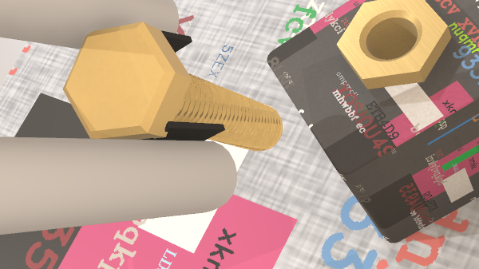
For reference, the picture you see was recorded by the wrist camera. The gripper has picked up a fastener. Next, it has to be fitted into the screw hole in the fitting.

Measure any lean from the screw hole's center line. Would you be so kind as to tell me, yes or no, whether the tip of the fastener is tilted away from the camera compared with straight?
Yes
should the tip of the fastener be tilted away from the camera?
no
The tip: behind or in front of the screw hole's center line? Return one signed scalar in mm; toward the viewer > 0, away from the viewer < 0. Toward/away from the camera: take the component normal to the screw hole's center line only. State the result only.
8.3
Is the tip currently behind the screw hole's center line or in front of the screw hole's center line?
in front
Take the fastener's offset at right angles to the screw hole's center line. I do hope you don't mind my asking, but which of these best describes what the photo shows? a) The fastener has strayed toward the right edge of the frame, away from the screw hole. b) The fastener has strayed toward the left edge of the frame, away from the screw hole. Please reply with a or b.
b
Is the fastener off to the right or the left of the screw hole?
It's off to the left.
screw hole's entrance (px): (390, 35)
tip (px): (260, 128)
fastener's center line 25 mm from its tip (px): (224, 116)
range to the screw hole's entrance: 20.5 cm
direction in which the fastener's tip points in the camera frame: [0.50, 0.09, 0.86]
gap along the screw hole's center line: 4.8 mm
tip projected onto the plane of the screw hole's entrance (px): (267, 136)
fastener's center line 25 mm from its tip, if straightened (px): (221, 79)
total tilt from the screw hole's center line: 21°
